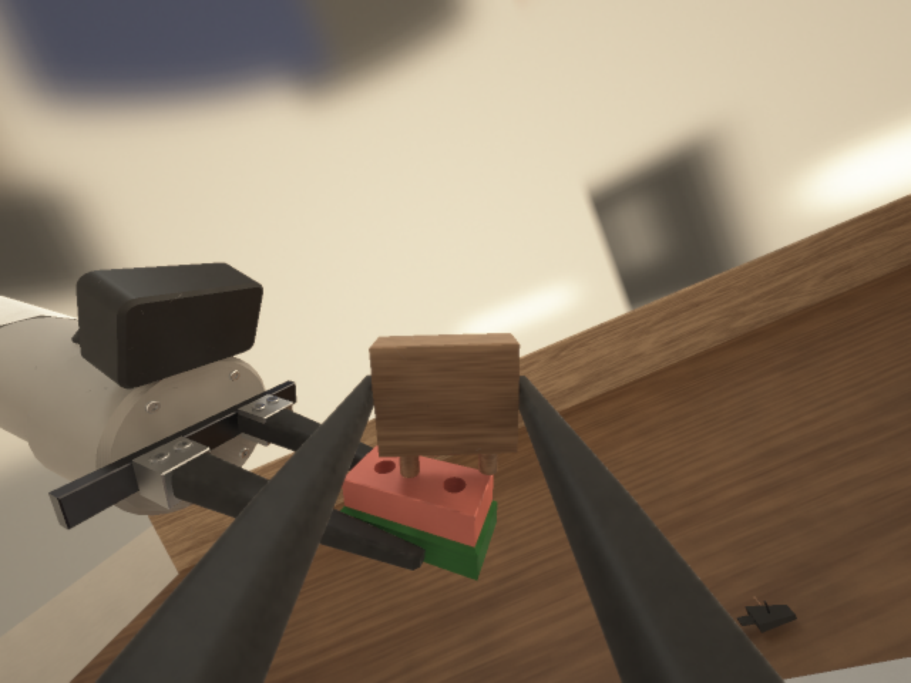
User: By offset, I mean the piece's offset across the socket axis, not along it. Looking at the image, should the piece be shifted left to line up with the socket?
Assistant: Yes

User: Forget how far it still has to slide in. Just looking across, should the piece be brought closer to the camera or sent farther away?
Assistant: farther away

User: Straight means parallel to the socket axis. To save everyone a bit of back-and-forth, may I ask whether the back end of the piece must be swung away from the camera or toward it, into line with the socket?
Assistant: Toward

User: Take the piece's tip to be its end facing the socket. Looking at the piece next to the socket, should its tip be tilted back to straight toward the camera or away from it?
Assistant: Its tip should be tilted back away from the camera.

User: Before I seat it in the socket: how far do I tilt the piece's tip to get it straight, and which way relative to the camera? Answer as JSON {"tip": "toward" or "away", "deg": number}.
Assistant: {"tip": "away", "deg": 2}

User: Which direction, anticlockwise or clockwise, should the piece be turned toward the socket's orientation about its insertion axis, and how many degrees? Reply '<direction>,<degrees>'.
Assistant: clockwise,22
